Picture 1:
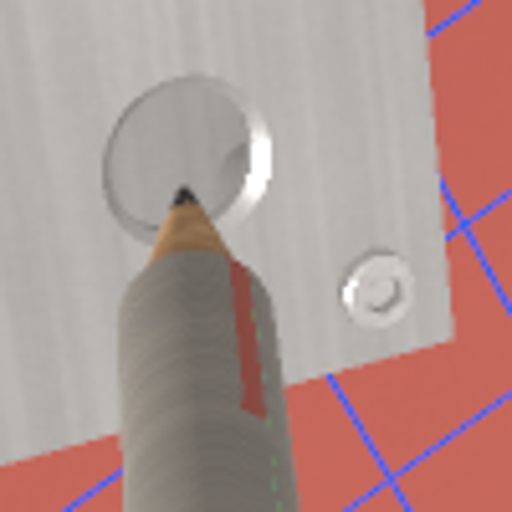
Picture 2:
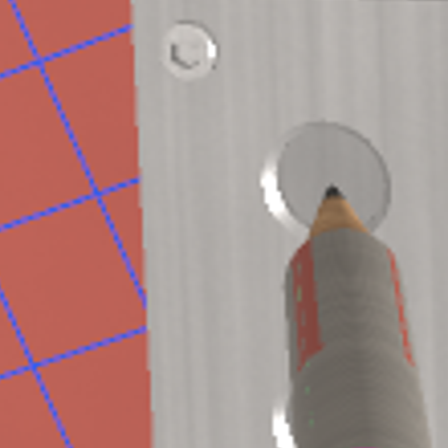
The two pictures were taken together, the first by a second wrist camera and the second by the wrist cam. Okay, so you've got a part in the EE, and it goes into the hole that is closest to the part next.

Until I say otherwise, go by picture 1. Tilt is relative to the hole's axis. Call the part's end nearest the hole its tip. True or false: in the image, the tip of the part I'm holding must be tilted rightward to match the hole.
False
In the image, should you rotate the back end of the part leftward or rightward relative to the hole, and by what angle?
Rightward, 18°
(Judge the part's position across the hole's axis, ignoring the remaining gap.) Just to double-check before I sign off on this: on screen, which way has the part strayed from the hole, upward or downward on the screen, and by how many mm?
Downward, 0.8 mm
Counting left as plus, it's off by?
1.3 mm
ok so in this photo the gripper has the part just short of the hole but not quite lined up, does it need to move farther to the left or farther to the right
farther to the right
